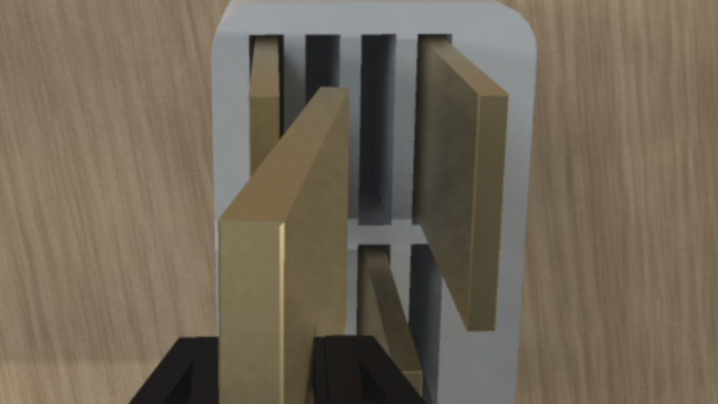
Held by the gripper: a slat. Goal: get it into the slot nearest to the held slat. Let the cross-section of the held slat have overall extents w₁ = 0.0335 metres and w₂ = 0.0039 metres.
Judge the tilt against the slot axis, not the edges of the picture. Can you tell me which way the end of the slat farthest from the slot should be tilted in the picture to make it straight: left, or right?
Right
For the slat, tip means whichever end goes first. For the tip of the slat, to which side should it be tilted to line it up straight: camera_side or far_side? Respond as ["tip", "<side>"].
["tip", "camera_side"]
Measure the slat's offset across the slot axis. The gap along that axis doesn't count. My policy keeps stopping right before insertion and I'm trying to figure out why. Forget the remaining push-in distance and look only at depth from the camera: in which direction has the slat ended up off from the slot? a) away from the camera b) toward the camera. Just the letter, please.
a
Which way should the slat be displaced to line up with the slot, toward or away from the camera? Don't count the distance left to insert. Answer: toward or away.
toward
